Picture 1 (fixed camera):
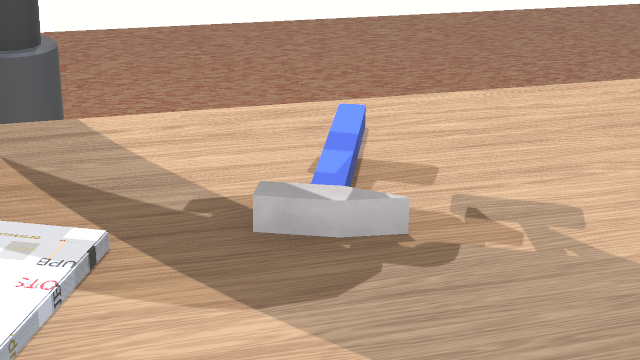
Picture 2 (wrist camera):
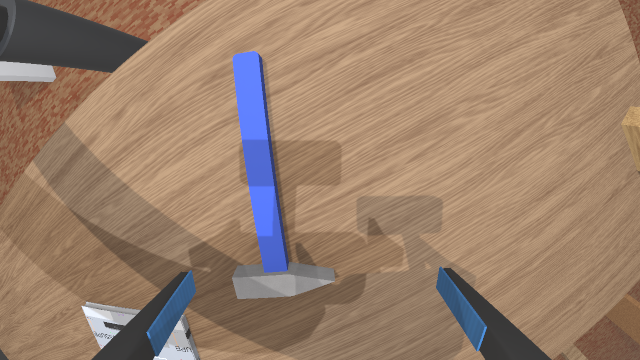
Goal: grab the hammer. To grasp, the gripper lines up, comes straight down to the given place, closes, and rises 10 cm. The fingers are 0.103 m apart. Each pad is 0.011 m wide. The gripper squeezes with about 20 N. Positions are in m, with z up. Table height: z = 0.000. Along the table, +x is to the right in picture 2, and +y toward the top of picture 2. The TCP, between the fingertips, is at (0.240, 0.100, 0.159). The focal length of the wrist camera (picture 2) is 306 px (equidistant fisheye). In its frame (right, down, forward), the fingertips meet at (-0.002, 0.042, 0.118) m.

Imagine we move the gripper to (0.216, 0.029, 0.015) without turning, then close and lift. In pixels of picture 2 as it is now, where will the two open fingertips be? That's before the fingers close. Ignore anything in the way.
(234, 265) and (344, 265)

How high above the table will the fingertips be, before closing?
0.015 m

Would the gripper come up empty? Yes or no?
No

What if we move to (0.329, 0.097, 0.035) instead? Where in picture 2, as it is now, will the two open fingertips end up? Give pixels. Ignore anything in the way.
(361, 202) and (476, 198)

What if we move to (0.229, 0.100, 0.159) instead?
(171, 279) and (413, 279)

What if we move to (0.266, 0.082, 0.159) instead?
(255, 317) and (479, 303)
